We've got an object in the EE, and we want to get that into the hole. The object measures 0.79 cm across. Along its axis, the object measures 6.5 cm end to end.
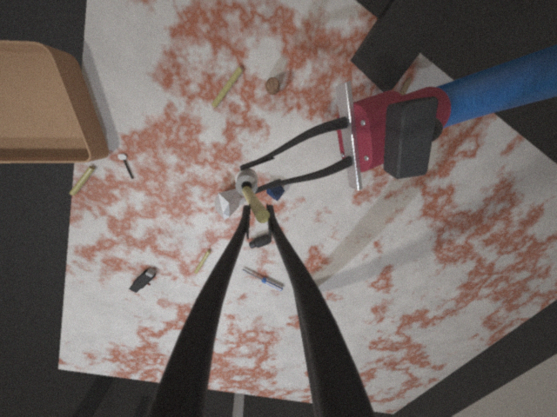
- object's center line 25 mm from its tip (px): x=251, y=198
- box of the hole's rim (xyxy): [241, 180, 251, 191]
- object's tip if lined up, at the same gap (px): x=246, y=186
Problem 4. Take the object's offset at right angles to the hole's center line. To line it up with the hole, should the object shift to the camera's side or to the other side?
the camera's side
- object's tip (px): x=246, y=190
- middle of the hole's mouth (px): x=246, y=186
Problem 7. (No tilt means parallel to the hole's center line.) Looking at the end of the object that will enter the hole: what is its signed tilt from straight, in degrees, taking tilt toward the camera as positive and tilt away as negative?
-5°
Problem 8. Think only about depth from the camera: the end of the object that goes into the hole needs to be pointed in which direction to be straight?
Toward the camera
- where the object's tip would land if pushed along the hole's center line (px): x=246, y=190
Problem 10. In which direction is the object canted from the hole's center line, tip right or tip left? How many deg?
8° left
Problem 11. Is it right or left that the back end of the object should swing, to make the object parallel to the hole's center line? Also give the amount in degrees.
8° left
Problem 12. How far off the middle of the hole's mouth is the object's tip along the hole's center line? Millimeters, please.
Unclear from this far: roughly 0 to 3 mm. A closer look would settle it.
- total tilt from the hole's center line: 10°
